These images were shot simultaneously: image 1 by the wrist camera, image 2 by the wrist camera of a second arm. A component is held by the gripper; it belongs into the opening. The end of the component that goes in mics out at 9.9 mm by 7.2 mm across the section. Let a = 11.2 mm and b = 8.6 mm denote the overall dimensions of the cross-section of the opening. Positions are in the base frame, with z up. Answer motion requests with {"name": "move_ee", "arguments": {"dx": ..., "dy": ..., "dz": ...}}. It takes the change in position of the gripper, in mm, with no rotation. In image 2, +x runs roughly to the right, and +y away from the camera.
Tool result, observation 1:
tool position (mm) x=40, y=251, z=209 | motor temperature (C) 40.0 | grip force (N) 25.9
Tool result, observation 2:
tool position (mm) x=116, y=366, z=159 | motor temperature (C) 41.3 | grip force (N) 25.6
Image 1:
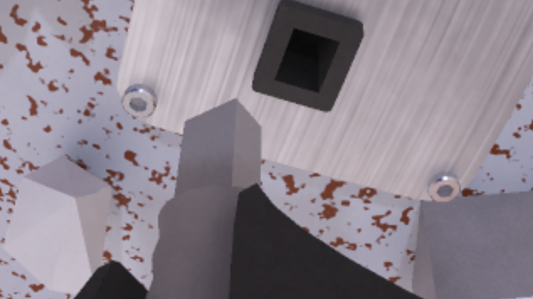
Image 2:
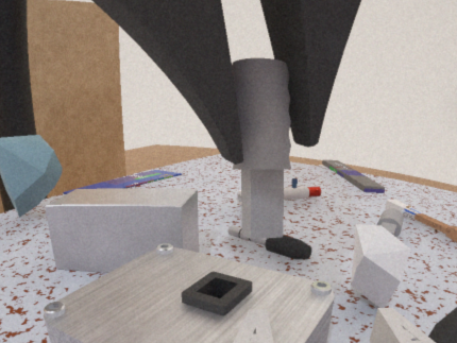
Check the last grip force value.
25.6 N
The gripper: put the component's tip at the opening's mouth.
{"name": "move_ee", "arguments": {"dx": -13, "dy": 3, "dz": -18}}
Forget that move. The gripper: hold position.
{"name": "move_ee", "arguments": {"dx": 0, "dy": 0, "dz": 0}}
